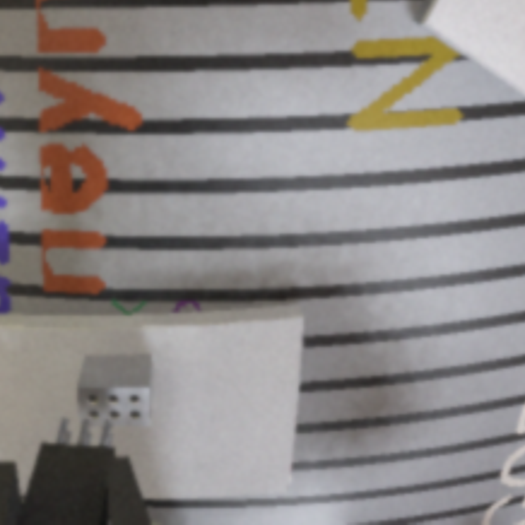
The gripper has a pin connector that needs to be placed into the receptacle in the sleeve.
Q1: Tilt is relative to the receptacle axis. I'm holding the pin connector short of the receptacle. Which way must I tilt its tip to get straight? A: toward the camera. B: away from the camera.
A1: B
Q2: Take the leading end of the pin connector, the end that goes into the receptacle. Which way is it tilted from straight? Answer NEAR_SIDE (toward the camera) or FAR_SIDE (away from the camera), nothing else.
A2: NEAR_SIDE
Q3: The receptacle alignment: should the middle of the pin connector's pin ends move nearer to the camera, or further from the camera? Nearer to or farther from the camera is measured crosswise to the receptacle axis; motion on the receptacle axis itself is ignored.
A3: Nearer
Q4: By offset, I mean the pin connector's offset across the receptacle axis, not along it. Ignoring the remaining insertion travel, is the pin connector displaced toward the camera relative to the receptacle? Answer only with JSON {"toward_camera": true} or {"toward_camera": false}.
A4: {"toward_camera": false}
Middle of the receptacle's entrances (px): (113, 407)
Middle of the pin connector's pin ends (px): (87, 427)
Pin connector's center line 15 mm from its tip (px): (70, 496)
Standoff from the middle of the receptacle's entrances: 4.4 mm
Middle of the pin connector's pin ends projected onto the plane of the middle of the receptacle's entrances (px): (91, 412)
